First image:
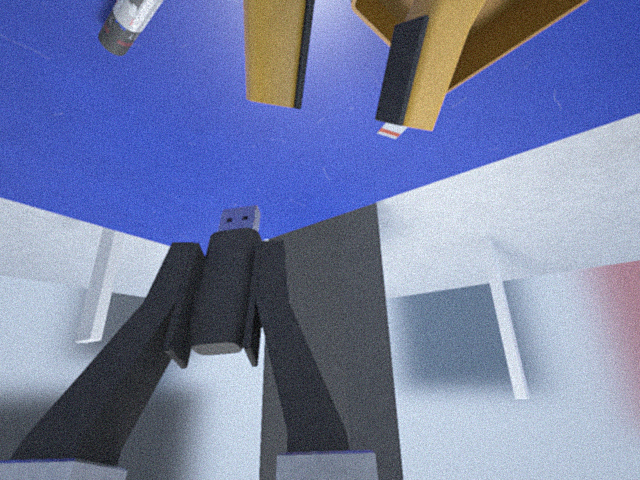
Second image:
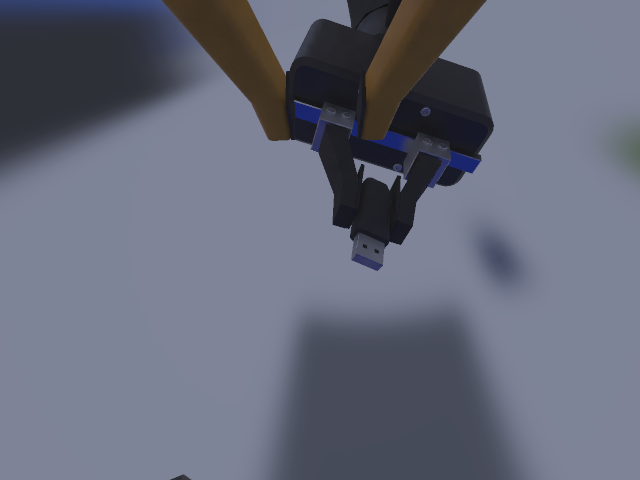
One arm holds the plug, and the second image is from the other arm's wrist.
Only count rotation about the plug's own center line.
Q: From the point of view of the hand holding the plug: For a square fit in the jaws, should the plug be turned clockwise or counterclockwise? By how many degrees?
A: 10° clockwise
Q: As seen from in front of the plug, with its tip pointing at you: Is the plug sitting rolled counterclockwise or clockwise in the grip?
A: clockwise
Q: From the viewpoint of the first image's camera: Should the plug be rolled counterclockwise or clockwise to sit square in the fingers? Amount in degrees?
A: 10° clockwise
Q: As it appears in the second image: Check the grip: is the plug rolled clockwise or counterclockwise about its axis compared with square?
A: clockwise
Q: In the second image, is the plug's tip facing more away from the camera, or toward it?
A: toward
